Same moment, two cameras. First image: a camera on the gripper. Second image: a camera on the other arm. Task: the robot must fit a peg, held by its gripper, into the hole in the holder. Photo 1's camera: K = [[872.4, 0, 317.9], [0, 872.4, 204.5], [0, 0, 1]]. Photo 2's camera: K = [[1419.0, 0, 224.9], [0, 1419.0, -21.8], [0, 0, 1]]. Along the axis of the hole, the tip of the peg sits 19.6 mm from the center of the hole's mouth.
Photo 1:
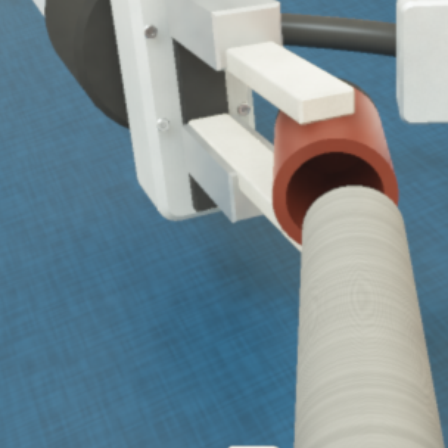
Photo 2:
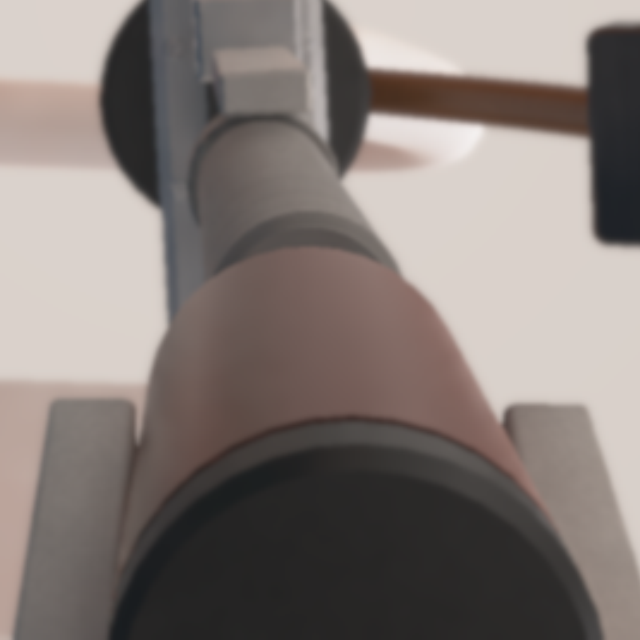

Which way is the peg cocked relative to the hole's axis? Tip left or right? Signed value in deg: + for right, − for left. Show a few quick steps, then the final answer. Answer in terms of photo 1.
Tip at (353, 228)
50 mm back along its center line: (362, 369)
If it were straight, that would be at (371, 362)
The difference has a component of 9.8 px left
At about 5.93 px/mm, that's 9.8 / 5.93 = 1.7 mm
Its back end leans asin(1.7 / 50) = 2° that way, so its tip points right
Final answer: 2
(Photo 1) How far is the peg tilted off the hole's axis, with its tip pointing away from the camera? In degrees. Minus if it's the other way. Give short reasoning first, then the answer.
Tip at (353, 228)
50 mm back along its center line: (362, 369)
If it were straight, that would be at (371, 362)
The difference has a component of 6.8 px away from the camera
At about 4.89 px/mm, that's 6.8 / 4.89 = 1.4 mm
Its back end leans asin(1.4 / 50) = 2° that way, so its tip points toward the camera
Final answer: -2
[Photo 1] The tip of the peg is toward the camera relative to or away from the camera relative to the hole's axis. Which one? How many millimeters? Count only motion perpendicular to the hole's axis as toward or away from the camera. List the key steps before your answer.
Photo 1: tip at (353, 228), hole at (335, 197)
Photo 2: tip at (309, 315), hole at (307, 407)
Let g be the gap along the axis, d the offset away from photo 1's camera, and s the offset to the right in photo 1
s ≈ 3.2 mm
In photo 1 it looks 7.2 mm out along the axis: 0.42 g + 0.91 d - 0.02 s = 7.2
In photo 2 it looks 1.9 mm across the axis (right is positive): -0.97 d + 0.25 s = 1.9
Solving: g = 19.8 mm, d = -1.1 mm
Final answer: 1.1 mm toward
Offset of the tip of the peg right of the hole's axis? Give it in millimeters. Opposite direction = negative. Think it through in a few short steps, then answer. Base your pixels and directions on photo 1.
Tip at (353, 228), hole at (335, 197)
Gap along the axis ≈ 19.6 mm
Pushed straight in, it lands at (347, 192)
Its miss has a component of 13.3 px right
Scale that way ≈ 4.15 px/mm
Offset = 13.3 / 4.15 = 3.2 mm
Final answer: 3.2
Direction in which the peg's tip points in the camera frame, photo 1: [0.00, -0.45, 0.89]
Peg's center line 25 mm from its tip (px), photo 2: (291, 264)
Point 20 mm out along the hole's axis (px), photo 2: (296, 342)
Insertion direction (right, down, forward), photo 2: [0.00, 0.05, -1.00]
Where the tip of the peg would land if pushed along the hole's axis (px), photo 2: (322, 375)
